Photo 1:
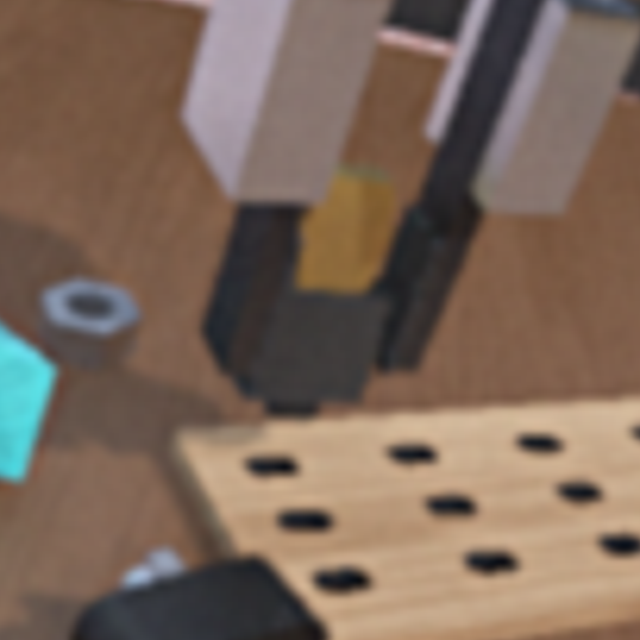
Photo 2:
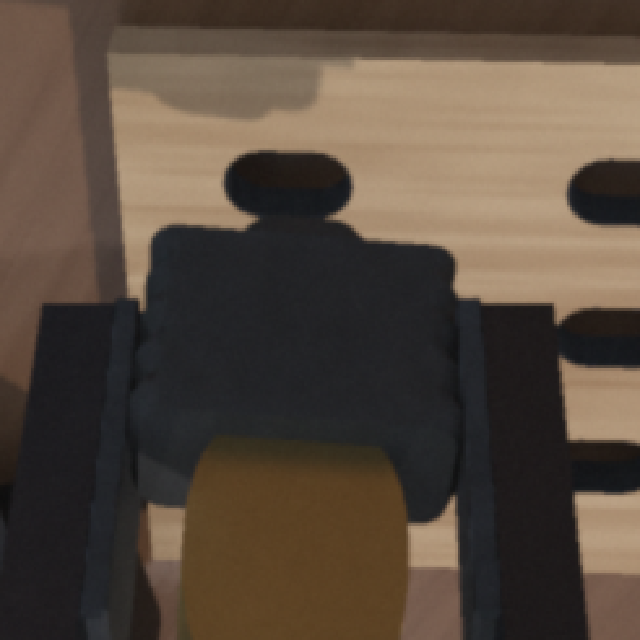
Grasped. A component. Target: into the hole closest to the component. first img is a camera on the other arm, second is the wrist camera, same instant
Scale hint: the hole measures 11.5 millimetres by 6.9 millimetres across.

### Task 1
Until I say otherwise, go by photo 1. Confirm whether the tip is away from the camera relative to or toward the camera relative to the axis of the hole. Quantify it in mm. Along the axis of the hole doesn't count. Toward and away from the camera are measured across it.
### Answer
Away, 2.2 mm
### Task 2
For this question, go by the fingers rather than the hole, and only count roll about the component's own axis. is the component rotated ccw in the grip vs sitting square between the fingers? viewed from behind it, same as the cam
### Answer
no
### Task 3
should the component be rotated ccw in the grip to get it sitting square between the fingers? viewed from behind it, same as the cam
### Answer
yes
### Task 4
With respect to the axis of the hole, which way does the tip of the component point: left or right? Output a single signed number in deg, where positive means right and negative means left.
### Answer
-2
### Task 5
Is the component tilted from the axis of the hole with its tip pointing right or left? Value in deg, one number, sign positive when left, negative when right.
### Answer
2
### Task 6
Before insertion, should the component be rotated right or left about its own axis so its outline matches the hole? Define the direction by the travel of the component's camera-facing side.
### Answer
Right
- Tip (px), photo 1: [290, 412]
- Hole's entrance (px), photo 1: [272, 466]
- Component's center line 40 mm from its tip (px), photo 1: [342, 223]
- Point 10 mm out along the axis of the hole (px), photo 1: [281, 423]
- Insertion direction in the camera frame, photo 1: [-0.08, 0.79, 0.61]
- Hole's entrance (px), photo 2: [287, 185]
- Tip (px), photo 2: [302, 246]
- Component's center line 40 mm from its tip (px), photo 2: [292, 584]
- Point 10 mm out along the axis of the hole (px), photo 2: [280, 248]
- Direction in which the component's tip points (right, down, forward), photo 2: [0.00, -0.64, 0.77]
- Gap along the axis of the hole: 11.4 mm
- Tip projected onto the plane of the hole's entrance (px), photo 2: [309, 173]
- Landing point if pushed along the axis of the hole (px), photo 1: [278, 461]
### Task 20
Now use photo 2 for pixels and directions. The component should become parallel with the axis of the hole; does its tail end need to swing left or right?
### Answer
Left
